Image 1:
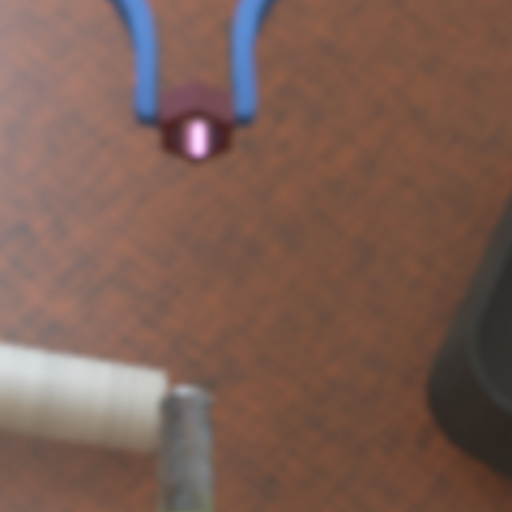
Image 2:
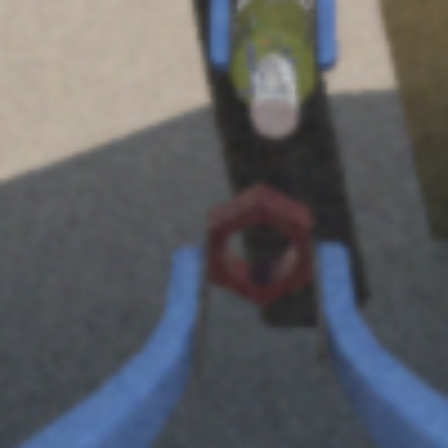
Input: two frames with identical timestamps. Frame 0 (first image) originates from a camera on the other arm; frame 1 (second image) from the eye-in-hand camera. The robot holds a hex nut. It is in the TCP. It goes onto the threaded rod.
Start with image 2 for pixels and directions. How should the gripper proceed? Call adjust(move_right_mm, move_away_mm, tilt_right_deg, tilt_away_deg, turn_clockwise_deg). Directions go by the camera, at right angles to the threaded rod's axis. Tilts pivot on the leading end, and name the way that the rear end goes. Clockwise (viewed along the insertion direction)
adjust(2.4, 3.0, 1, 2, 0)

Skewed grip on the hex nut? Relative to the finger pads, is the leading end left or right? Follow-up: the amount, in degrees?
Right, 1 deg

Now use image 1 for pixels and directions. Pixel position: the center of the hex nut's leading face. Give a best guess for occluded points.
(196,137)

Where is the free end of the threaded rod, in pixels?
(185,401)

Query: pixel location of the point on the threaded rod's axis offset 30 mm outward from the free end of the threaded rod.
(183,244)

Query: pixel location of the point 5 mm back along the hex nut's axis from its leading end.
(196,116)

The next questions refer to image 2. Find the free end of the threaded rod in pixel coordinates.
(275,117)

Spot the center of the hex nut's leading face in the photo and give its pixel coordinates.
(260,234)

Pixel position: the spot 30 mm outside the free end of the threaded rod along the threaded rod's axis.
(277,188)

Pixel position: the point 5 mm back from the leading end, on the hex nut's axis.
(259,249)

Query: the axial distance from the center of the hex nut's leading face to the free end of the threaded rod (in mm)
51 mm

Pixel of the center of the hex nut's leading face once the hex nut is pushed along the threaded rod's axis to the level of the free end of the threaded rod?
(260,100)

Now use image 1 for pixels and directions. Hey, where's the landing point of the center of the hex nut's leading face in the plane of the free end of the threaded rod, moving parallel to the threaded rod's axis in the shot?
(201,390)

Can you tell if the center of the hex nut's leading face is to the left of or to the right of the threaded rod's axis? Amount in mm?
Right, 2 mm

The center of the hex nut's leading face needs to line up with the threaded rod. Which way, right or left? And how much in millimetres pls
Left, 2 mm
